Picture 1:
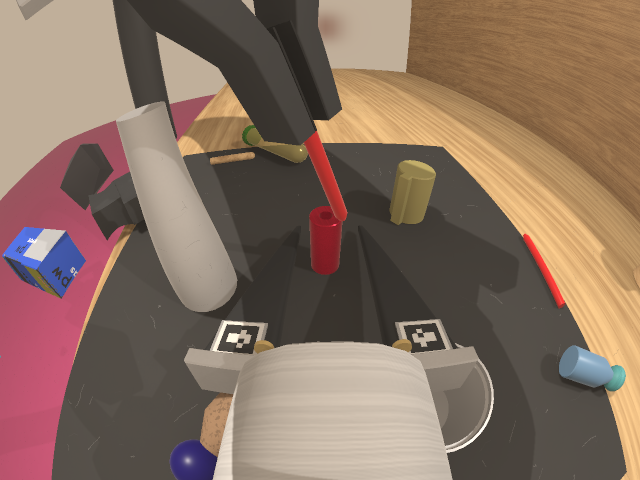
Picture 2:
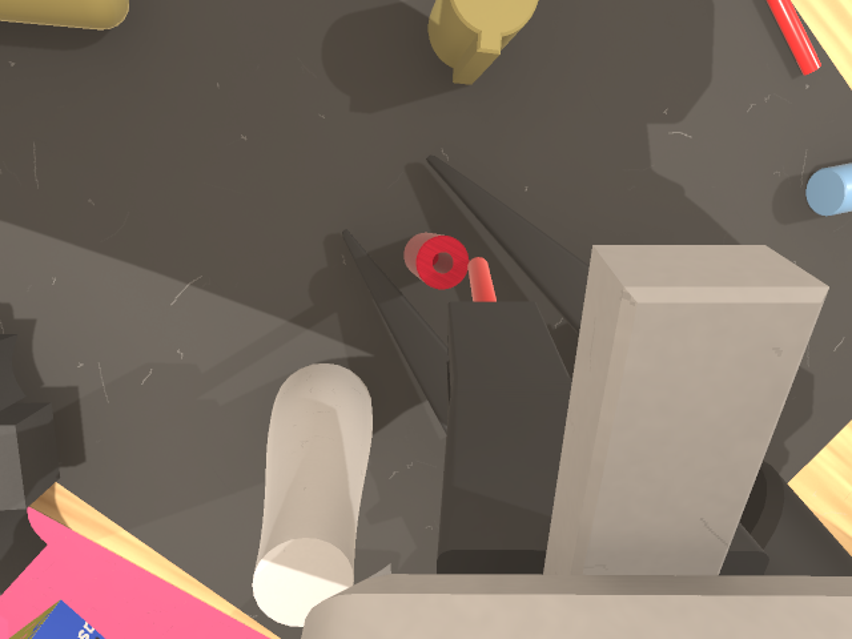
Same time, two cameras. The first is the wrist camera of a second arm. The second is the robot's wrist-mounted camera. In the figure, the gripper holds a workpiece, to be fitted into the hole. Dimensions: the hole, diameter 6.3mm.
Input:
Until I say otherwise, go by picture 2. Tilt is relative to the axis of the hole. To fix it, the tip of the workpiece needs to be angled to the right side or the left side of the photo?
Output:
It needs to be angled to the left side.
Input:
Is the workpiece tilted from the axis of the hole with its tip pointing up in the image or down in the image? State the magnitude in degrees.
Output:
Up, 18°
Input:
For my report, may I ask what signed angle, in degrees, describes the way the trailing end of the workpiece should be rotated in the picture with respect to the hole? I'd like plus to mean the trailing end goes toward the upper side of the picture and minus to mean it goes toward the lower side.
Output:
+18°
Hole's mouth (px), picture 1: x=326, y=215
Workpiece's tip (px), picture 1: x=342, y=218
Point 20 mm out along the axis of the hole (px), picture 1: x=326, y=178
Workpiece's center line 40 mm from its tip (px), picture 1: x=313, y=145
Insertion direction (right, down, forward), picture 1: [0.00, 0.72, 0.69]
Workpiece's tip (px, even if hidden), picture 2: x=477, y=262
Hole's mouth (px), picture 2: x=442, y=262
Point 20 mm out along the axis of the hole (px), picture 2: x=456, y=268
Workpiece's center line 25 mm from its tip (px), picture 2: x=484, y=299
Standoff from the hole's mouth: 3 mm
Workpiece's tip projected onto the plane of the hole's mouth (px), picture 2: x=474, y=261
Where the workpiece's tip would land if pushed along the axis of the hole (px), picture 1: x=342, y=223
